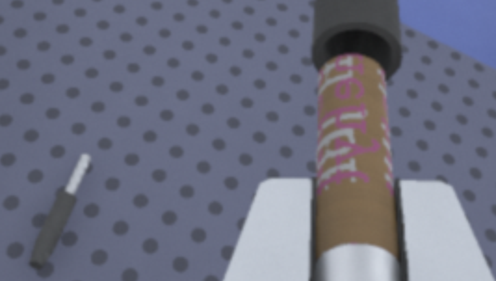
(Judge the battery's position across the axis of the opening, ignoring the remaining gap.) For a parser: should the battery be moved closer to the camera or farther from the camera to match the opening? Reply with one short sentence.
It should be moved closer to the camera.

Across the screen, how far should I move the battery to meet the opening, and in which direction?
1 mm to the right

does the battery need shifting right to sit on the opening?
yes

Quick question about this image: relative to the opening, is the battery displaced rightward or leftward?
It's displaced leftward.
